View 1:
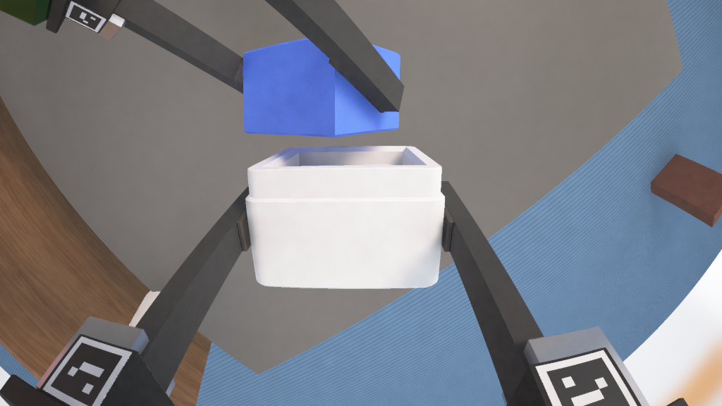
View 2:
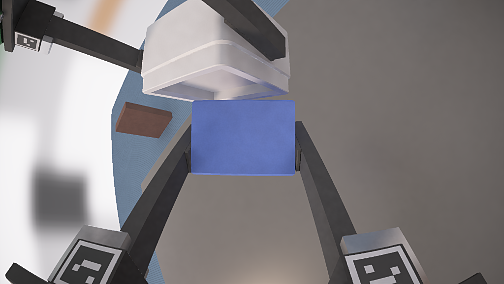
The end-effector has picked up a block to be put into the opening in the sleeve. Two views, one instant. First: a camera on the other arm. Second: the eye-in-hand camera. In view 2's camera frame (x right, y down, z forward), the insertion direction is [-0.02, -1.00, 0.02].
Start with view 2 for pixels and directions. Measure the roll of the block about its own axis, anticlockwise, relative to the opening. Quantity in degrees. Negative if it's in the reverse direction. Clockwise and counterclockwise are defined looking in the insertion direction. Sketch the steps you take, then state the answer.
Across its leading end, its midline runs from (205, 108) to (286, 108)
Matched to the opening, that would run from (215, 111) to (282, 104)
So it's rolled about 31° clockwise
Answer: -31
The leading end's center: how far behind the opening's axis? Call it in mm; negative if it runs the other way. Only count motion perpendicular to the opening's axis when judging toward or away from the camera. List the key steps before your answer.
View 2: leading end at (245, 108), opening at (216, 91)
View 1: leading end at (323, 130), opening at (347, 154)
Let g be the gap along the axis, d the offset away from view 2's camera, and s the offset to the right in view 2
s ≈ 16.2 mm
In view 2 it looks 9.2 mm out along the axis: 0.97 g + 0.24 d - 0.02 s = 9.2
In view 1 it looks -10.0 mm across the axis (right is positive): 0.66 d - 0.75 s = -10.0
Solving: g = 9.0 mm, d = 3.3 mm
Answer: 3.3
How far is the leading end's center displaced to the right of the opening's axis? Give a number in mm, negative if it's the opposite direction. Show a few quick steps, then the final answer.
Leading end at (245, 108), opening at (216, 91)
Gap along the axis ≈ 9.0 mm
Pushed straight in, it lands at (245, 92)
Its miss has a component of 28.8 px to the right
Scale that way ≈ 1.78 px/mm
Offset = 28.8 / 1.78 = 16.2 mm
Answer: 16.2
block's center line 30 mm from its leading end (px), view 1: (323, 60)
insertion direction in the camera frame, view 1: [0.01, 0.96, 0.28]
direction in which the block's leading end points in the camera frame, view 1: [-0.01, 0.95, 0.30]
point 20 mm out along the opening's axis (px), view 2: (216, 127)
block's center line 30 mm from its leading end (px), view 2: (245, 161)
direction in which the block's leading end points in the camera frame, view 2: [0.01, -1.00, 0.02]
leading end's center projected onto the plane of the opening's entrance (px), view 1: (324, 150)
